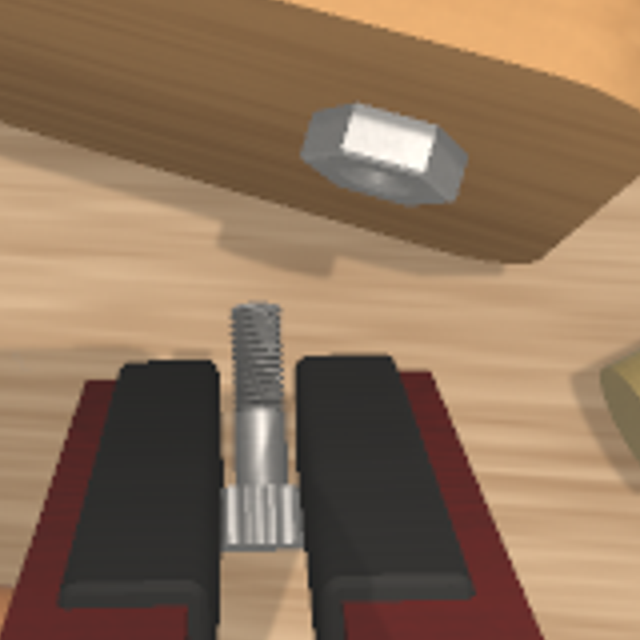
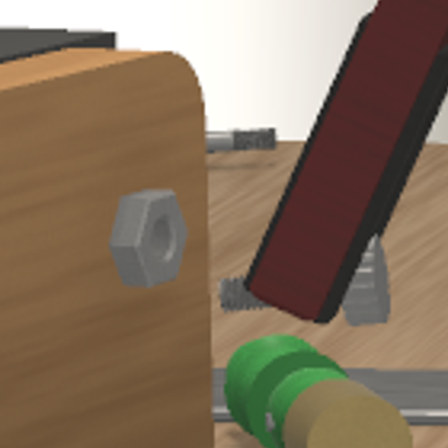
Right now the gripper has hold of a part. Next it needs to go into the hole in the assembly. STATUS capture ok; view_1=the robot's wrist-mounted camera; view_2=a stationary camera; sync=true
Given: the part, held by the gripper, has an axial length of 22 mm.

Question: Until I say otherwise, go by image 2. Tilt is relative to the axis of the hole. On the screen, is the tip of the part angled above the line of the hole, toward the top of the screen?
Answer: No
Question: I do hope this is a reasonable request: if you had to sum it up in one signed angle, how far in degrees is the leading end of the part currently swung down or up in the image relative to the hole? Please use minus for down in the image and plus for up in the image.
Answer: -10°
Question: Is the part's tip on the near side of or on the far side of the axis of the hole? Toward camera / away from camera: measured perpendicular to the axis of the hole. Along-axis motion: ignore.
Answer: Near side
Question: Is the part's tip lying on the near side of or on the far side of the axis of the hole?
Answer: Near side
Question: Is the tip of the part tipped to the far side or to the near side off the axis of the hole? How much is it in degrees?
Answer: 18° to the near side
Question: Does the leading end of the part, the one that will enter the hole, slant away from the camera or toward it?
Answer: toward
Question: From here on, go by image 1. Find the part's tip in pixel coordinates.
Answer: [255, 308]
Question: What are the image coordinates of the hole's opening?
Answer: [376, 181]
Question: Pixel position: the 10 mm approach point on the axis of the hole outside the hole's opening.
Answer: [344, 285]
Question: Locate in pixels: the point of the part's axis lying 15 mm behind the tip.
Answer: [261, 467]
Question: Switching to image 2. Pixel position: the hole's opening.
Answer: [163, 239]
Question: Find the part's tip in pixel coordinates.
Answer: [222, 295]
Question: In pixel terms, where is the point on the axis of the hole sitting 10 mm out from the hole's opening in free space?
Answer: [225, 243]
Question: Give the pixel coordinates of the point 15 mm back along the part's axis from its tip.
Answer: [329, 284]
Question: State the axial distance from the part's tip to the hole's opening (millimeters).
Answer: 13.6
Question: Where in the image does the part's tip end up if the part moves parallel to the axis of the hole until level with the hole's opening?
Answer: [137, 288]
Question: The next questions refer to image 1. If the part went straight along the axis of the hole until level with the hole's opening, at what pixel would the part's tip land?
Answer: [297, 174]
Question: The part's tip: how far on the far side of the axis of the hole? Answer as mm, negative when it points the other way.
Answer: 6.0
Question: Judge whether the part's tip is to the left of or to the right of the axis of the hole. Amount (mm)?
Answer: 7.2 mm left
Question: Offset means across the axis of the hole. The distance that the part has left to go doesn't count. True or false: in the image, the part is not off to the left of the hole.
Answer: False
